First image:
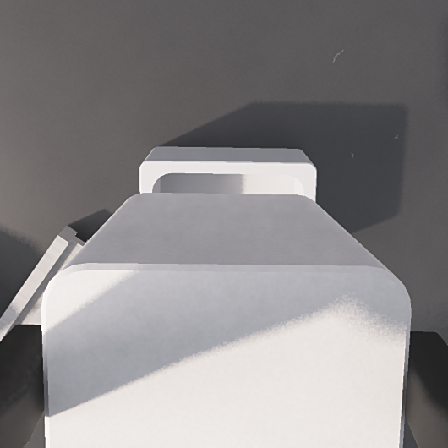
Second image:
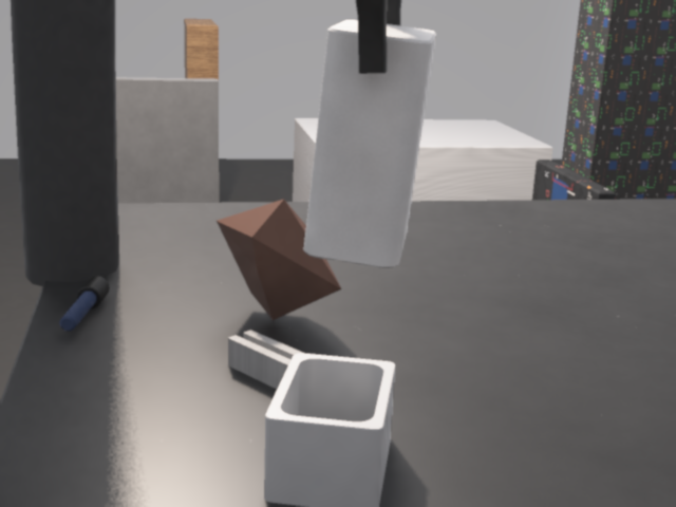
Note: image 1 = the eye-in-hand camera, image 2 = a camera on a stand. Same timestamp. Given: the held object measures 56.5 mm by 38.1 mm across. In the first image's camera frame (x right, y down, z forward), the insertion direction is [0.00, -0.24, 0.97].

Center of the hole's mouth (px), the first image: [227, 224]
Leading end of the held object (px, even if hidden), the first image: [220, 259]
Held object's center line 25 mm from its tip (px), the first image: [221, 282]
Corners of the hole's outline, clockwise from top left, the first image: [151, 172], [305, 174], [300, 274], [152, 272]
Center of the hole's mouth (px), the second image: [334, 387]
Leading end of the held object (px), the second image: [357, 241]
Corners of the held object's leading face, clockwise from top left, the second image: [324, 217], [405, 230], [395, 270], [303, 255]
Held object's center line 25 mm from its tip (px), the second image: [365, 183]
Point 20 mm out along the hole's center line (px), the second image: [336, 345]
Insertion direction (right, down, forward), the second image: [-0.04, 0.95, 0.30]
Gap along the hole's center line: 66.3 mm
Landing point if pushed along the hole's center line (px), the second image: [350, 386]
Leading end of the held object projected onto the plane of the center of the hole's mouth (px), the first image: [221, 207]
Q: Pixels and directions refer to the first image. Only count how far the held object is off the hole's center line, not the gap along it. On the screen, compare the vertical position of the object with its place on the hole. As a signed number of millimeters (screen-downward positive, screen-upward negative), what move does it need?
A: +6.7 mm
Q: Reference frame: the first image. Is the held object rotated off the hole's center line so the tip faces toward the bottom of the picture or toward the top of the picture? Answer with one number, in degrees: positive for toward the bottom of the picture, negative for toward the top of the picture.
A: 5
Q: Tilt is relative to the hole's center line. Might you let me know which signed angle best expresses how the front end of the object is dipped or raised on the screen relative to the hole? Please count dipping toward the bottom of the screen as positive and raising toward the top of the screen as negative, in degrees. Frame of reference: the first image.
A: +5°
